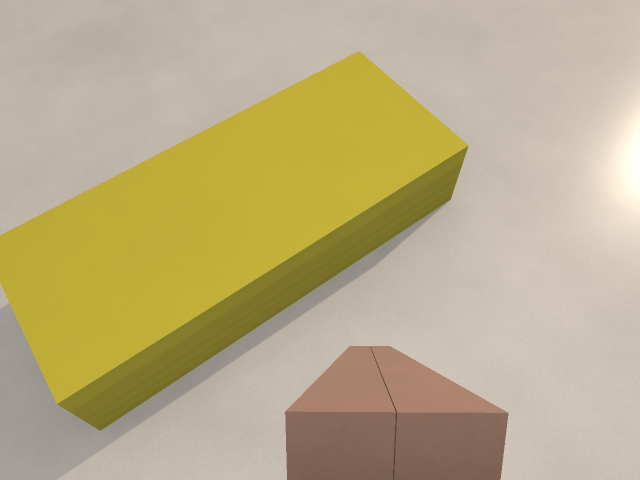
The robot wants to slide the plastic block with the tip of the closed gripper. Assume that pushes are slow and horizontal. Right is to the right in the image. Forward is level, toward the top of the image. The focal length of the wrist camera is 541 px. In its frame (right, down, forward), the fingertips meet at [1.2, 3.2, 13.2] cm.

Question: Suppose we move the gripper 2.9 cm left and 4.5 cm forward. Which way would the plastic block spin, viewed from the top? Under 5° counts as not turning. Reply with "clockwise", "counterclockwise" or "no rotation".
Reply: no rotation

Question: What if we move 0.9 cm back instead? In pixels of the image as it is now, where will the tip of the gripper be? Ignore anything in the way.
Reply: [370, 409]
